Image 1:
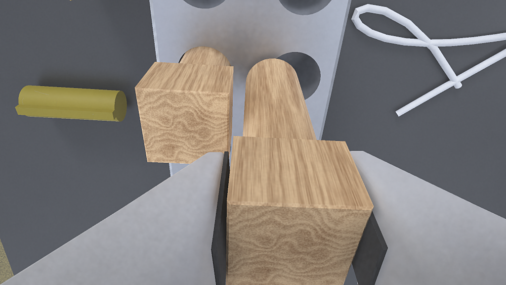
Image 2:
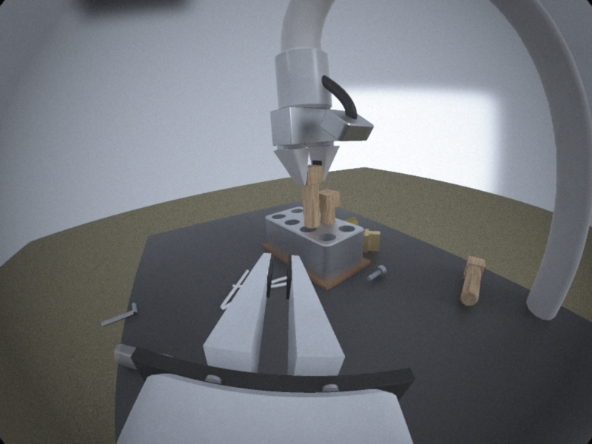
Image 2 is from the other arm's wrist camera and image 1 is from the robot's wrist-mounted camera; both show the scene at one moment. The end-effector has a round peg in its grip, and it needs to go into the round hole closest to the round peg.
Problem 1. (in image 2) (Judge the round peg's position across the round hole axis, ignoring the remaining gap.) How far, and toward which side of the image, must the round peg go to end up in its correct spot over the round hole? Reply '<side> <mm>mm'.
left 6.5mm

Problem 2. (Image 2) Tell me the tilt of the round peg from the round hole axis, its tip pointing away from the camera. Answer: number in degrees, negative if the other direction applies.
0

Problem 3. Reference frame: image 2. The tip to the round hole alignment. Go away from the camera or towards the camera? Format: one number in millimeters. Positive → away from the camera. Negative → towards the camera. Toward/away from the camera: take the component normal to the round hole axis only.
-7.3

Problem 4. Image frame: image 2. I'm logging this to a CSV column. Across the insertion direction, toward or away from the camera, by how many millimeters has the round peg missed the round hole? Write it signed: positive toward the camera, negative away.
-7.3

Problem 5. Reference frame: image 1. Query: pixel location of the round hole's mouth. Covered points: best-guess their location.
(293, 78)

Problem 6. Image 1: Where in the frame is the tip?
(271, 82)

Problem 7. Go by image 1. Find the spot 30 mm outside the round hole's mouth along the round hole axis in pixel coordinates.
(302, 111)

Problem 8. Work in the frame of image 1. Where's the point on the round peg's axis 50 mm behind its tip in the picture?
(279, 146)

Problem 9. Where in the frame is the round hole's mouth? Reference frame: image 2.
(307, 229)

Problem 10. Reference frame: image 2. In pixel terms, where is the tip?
(312, 226)

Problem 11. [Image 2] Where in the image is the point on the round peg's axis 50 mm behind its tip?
(310, 193)

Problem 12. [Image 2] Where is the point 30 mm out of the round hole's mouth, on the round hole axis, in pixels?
(306, 209)

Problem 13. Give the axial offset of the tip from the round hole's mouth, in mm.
1.1 mm

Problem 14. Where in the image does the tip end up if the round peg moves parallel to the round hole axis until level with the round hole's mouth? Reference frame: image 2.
(312, 226)

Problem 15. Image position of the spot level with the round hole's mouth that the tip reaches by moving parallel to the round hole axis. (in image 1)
(271, 81)
